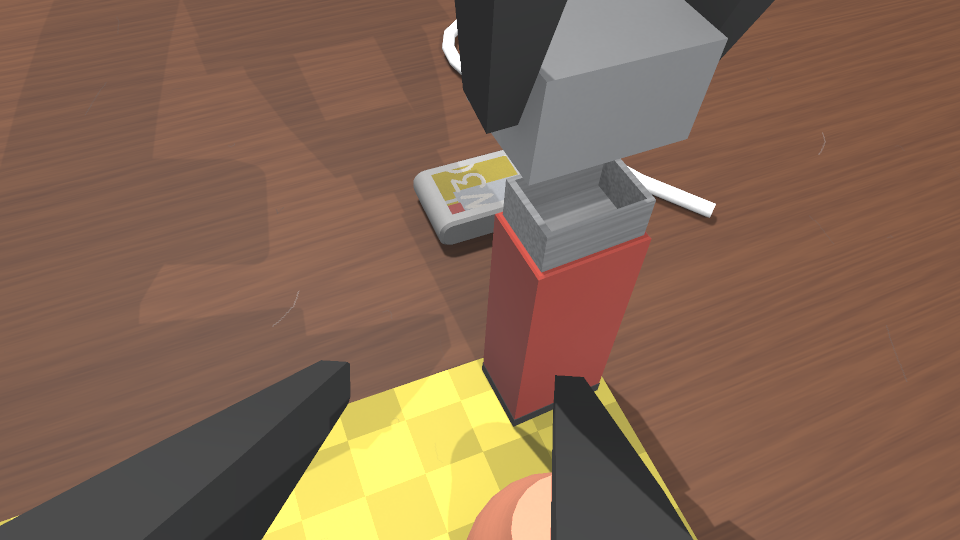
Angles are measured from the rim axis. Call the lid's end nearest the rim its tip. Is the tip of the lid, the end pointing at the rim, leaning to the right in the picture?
No
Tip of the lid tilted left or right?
Left
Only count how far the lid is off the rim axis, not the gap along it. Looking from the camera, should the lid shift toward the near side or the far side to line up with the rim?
Far side
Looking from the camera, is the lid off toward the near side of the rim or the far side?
Near side
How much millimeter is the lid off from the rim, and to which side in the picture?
4 mm to the left
